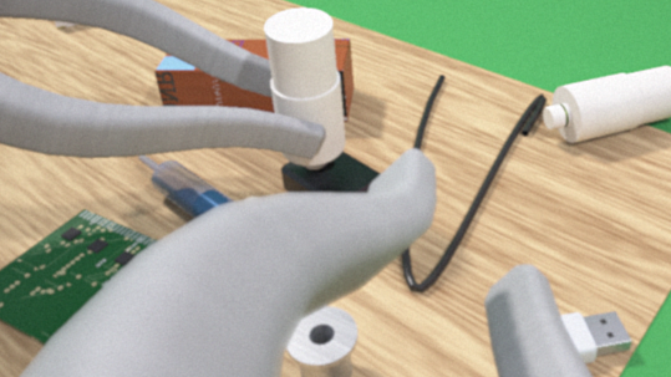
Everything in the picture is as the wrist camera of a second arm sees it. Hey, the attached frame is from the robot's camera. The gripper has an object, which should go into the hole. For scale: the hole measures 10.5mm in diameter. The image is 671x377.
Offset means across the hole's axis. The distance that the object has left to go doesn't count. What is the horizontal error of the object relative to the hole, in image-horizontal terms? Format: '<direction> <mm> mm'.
left 2 mm
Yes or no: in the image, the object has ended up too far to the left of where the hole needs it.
Yes
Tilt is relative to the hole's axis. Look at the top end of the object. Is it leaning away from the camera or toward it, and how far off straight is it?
Toward the camera, 4.5 degrees
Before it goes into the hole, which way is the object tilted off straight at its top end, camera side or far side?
Camera side
